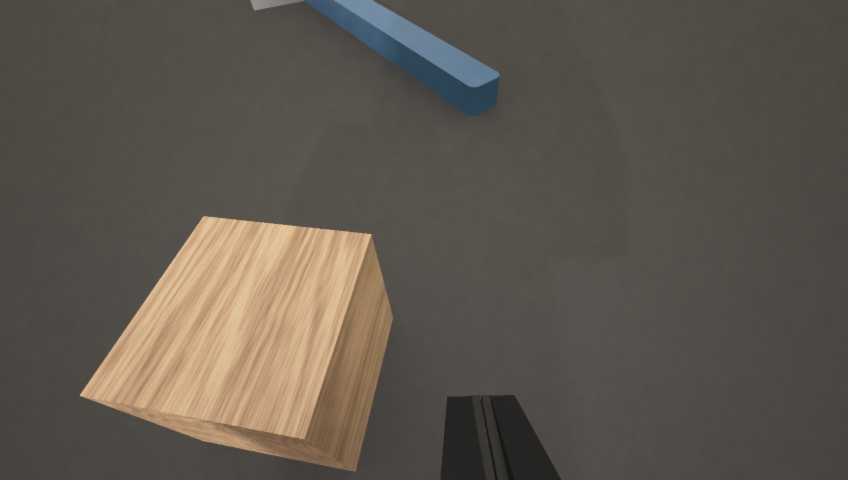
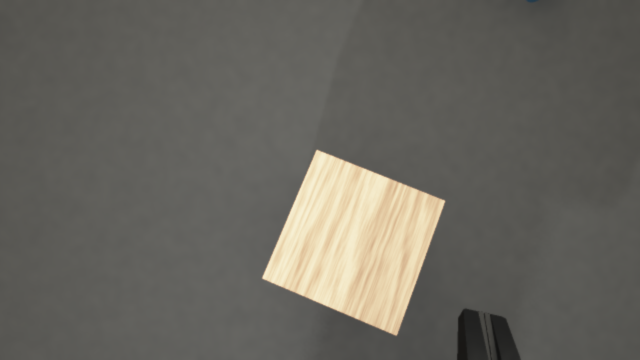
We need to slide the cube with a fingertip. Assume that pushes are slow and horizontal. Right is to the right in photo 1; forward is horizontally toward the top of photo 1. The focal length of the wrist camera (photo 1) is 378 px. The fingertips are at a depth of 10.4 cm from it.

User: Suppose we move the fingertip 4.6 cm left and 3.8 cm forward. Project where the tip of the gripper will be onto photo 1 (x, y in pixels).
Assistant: (335, 287)

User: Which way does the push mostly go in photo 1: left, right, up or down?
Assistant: left

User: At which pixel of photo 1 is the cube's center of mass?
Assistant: (280, 345)

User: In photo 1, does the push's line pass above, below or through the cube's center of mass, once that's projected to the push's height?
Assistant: Above it

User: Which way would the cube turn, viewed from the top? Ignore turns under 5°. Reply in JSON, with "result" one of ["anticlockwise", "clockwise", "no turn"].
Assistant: {"result": "anticlockwise"}

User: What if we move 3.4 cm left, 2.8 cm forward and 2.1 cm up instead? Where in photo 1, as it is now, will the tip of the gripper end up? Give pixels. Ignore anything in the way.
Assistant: (354, 280)

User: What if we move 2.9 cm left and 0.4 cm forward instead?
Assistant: (375, 389)

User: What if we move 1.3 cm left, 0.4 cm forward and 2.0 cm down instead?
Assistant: (436, 406)
